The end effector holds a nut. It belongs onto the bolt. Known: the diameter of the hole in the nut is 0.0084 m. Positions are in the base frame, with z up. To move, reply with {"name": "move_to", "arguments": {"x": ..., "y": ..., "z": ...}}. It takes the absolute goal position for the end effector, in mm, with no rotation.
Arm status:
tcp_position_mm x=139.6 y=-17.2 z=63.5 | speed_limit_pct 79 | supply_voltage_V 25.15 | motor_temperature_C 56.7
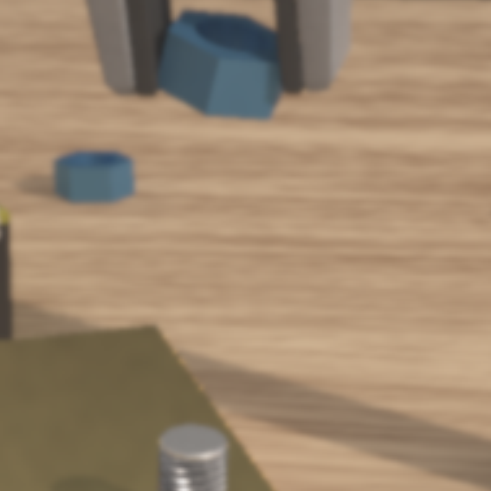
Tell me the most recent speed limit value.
79%
